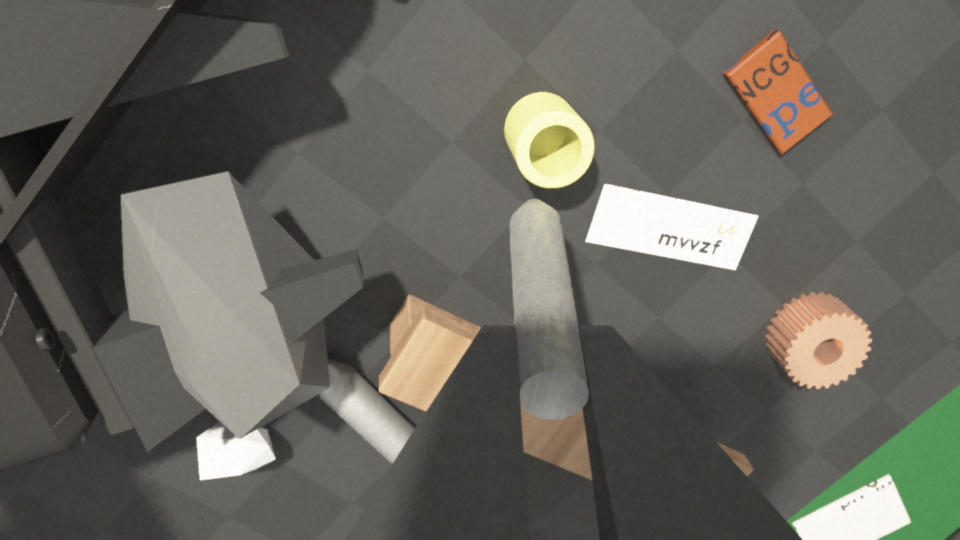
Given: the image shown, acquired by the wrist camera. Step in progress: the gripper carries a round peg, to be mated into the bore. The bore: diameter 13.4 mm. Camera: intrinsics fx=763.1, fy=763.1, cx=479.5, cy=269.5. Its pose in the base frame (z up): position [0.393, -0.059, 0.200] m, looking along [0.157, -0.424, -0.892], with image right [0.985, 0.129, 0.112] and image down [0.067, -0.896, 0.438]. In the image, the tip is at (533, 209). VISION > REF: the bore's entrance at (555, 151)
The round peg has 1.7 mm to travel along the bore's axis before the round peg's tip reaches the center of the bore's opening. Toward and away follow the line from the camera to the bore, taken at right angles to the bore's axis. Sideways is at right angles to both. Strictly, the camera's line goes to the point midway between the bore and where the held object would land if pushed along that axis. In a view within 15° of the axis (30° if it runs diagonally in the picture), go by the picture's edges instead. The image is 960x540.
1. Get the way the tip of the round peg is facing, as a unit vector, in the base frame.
[0.09, 0.18, -0.98]
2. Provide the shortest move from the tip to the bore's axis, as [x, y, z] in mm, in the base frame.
[3.4, 15.1, 0.0]
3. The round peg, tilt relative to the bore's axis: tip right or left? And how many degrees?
10 degrees right
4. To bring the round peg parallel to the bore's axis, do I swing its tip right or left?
Left
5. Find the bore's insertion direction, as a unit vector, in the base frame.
[0.00, 0.00, -1.00]
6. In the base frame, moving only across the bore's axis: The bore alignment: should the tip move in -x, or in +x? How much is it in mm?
3.4 mm +x
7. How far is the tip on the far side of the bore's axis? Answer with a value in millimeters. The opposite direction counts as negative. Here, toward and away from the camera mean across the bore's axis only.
+10.0
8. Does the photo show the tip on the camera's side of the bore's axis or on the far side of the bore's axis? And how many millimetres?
10.0 mm to the far side
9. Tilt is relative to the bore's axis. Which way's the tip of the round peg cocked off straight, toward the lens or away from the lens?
Toward
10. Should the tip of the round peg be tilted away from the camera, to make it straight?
Yes
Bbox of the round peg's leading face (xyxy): [521, 198, 545, 219]
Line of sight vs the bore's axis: 21 degrees
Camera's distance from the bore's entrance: 19.3 cm
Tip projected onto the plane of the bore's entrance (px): (532, 206)
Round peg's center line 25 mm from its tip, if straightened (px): (552, 249)
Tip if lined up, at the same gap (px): (556, 153)
